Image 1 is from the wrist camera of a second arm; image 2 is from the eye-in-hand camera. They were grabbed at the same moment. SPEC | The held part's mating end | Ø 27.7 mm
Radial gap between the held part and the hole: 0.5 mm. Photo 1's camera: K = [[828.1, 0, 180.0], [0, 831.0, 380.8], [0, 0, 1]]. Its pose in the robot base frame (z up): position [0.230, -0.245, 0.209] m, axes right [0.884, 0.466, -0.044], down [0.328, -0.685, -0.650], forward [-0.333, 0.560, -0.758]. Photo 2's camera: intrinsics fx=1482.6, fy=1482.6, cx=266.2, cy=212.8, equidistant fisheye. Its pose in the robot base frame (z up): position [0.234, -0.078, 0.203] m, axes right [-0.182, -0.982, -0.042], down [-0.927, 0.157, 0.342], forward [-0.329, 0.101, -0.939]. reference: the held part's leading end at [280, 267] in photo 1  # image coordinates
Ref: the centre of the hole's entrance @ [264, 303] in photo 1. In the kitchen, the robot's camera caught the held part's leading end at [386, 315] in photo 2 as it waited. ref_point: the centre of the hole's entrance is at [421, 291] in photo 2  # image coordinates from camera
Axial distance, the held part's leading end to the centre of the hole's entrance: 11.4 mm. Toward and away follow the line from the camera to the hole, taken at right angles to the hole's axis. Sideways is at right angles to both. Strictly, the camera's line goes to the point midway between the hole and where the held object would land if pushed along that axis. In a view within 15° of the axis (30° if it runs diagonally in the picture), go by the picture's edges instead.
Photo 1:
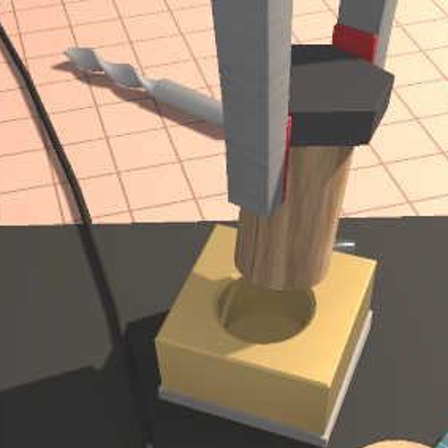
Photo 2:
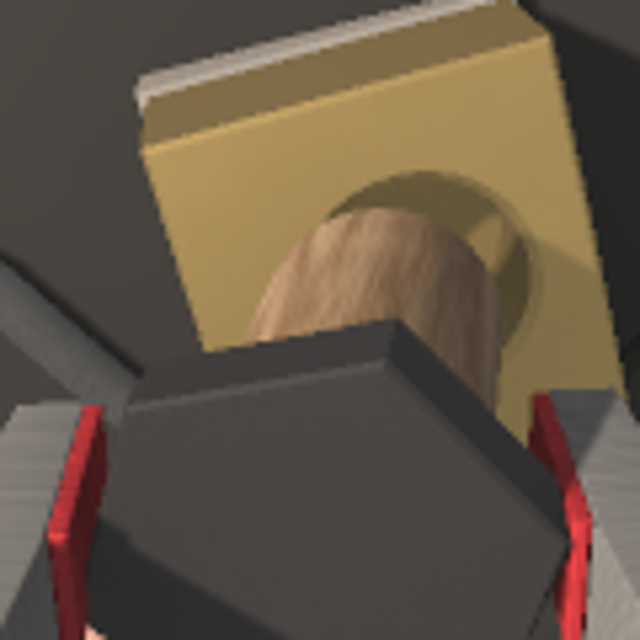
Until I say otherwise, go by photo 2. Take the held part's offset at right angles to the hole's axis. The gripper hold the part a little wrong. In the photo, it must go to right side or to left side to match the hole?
Right side
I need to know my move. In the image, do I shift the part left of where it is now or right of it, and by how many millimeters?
Right of it, 5 mm
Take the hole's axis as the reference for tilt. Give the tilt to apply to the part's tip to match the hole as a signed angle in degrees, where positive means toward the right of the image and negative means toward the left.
-12°
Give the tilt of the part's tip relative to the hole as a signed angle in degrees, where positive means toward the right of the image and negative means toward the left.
+12°
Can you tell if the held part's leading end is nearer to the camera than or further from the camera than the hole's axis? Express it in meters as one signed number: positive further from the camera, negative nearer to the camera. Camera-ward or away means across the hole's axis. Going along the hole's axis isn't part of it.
-0.004
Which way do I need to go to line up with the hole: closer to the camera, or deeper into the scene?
Deeper into the scene.
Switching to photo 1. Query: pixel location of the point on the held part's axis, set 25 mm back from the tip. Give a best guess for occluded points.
[292, 192]
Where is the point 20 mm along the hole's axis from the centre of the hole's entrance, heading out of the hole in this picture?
[264, 257]
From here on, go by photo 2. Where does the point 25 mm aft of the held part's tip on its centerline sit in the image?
[360, 409]
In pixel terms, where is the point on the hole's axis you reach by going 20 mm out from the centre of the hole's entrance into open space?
[447, 356]
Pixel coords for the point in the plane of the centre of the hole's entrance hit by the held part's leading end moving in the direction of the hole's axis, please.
[374, 280]
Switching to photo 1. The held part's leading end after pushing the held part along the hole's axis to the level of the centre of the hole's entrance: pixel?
[279, 293]
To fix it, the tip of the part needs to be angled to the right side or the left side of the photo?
It needs to be angled to the right side.
